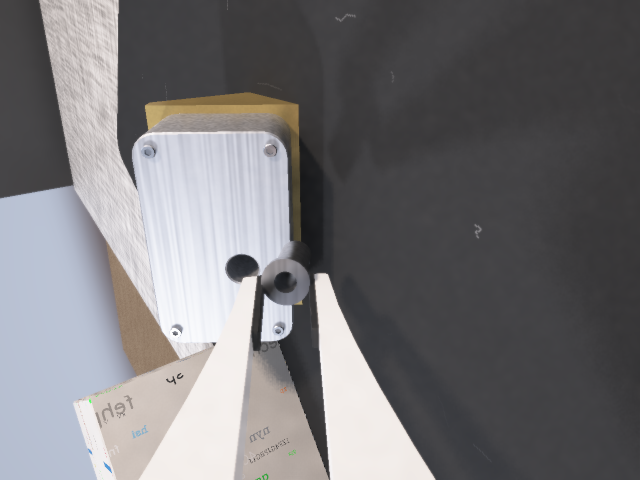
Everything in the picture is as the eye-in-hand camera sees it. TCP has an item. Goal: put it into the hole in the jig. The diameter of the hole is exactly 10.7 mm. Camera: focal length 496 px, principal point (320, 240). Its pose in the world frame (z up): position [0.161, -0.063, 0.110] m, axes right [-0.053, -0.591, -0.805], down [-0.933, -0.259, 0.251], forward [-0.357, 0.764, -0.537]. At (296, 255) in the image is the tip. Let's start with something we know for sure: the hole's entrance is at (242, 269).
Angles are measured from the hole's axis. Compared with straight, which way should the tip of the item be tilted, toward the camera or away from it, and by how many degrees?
Toward the camera, 9°
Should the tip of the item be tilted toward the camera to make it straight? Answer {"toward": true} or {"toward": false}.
{"toward": true}
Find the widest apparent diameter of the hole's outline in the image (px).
32
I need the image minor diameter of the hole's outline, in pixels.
28
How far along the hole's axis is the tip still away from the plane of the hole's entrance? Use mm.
8.8 mm
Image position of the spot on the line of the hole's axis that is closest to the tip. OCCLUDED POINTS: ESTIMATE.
(239, 282)
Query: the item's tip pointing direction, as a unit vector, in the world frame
[-0.11, 0.76, -0.63]
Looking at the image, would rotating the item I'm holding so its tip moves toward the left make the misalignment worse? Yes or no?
No
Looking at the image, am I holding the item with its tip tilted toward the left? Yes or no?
No
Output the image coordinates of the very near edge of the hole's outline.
(244, 255)
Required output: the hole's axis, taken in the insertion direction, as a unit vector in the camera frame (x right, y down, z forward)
[-0.03, -0.42, 0.91]
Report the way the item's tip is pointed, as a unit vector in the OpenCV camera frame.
[0.07, -0.25, 0.97]
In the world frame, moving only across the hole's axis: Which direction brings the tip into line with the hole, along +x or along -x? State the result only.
-x
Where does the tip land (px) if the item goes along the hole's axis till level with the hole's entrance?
(296, 243)
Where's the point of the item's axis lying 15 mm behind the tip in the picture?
(290, 270)
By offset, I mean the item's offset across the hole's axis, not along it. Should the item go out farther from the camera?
Yes
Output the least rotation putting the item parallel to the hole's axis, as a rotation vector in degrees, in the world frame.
[5, -6, -9]
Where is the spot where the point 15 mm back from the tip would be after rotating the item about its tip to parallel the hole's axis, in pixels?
(295, 279)
